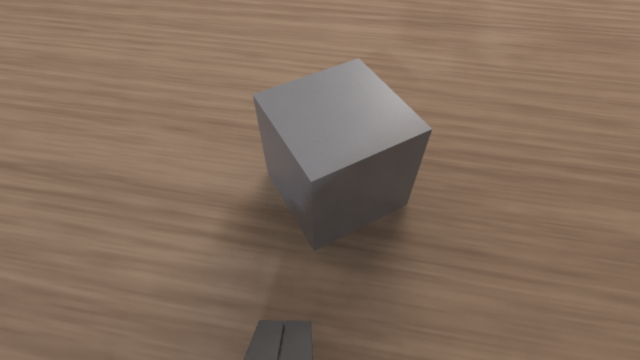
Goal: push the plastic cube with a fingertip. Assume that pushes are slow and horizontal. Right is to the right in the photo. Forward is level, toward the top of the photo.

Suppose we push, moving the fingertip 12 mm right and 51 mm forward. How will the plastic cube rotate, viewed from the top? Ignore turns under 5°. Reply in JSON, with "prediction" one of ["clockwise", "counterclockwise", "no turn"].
{"prediction": "no turn"}

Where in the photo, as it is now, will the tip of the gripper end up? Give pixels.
(327, 197)

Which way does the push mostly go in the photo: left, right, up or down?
up

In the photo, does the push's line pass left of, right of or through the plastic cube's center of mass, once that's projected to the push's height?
Through it
